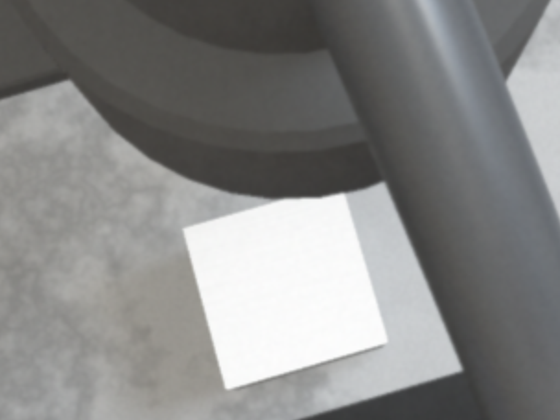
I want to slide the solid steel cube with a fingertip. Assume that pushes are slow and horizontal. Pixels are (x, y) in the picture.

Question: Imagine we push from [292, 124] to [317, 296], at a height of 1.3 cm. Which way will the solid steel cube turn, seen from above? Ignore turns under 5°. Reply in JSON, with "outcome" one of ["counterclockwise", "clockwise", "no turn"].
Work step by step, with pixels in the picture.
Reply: In the picture, it goes mostly down.
The center of mass is at [287, 291].
The push's line passes right of the center of mass.
Pushing down, right of the center of mass, turns it clockwise.
Answer: {"outcome": "clockwise"}
